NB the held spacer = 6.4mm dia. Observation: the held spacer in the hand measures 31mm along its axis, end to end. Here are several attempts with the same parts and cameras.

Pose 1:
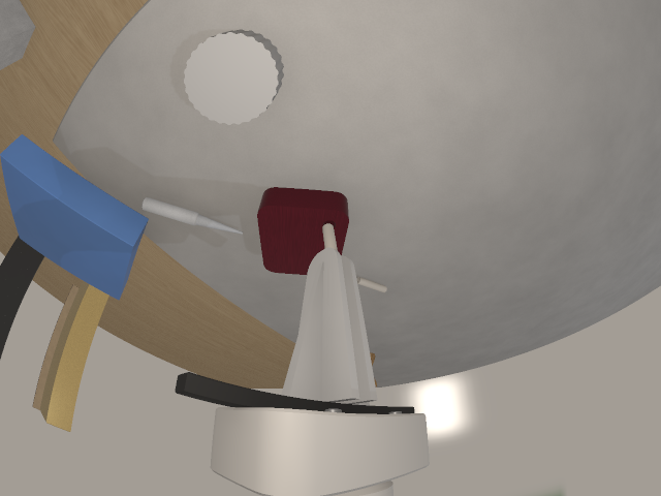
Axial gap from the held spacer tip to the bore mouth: 3.5 mm

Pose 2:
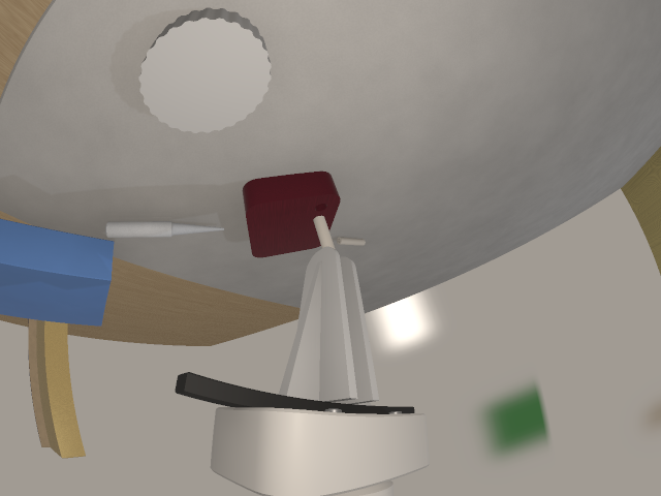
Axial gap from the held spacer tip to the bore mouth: 8.3 mm

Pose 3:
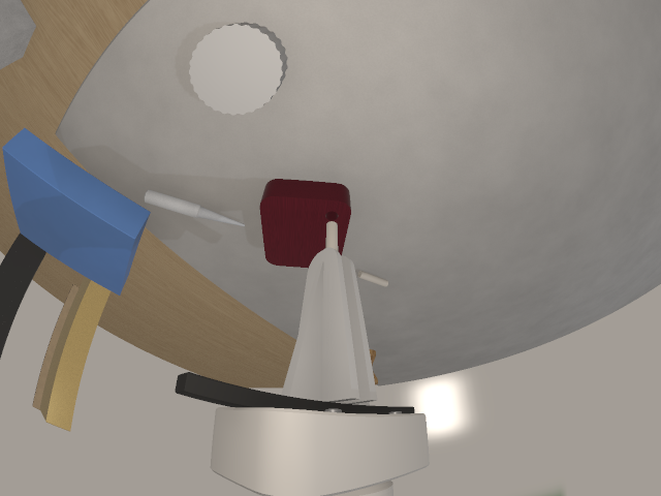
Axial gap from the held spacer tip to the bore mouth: 7.8 mm

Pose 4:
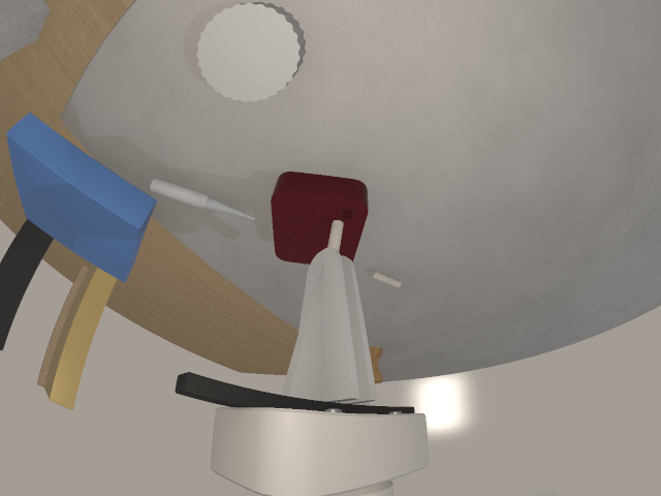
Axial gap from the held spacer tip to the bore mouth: 2.0 mm

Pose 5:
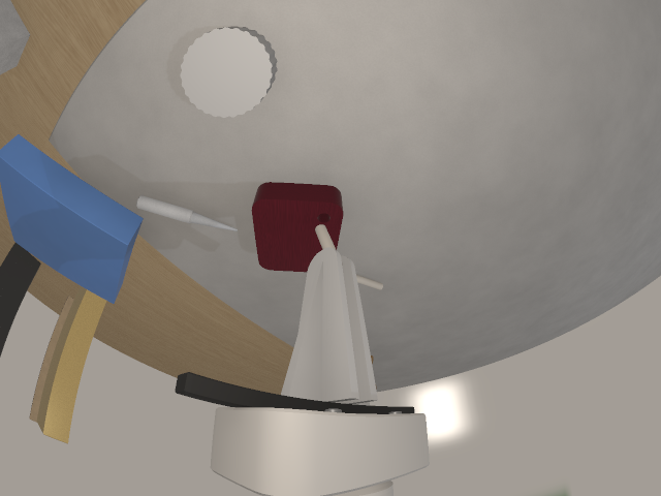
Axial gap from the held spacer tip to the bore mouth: 7.2 mm

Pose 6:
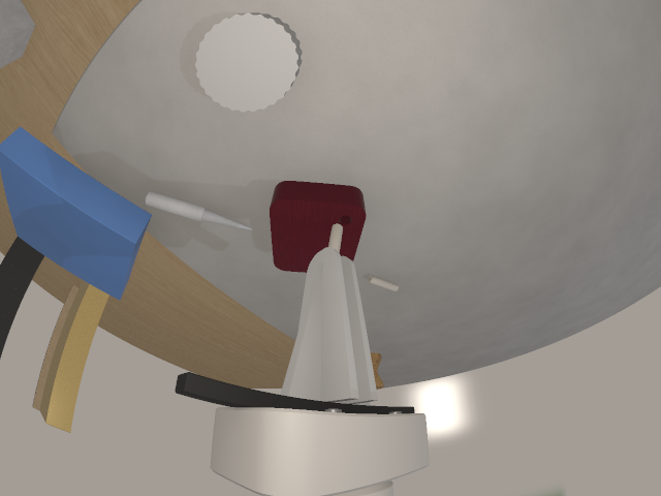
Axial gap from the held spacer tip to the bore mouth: 0.6 mm

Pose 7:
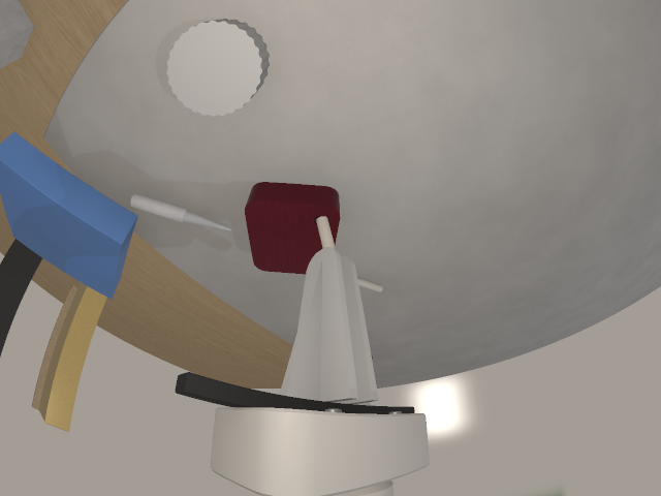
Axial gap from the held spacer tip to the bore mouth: 1.2 mm
